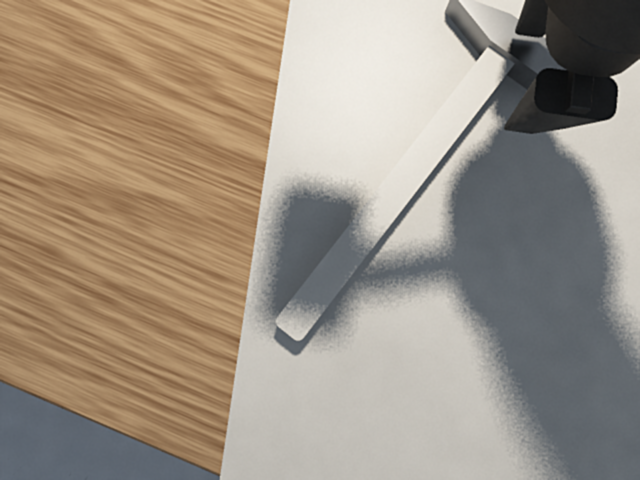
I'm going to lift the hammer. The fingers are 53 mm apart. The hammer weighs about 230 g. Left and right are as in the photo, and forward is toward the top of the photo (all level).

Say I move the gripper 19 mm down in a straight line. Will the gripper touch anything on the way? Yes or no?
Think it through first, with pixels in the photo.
Path of the gripper's tip: (523, 81) to (511, 94)
Height above the table: 26 mm to 7 mm
After 6 mm, a finger hits the hammer at (535, 40).
Answer: Yes
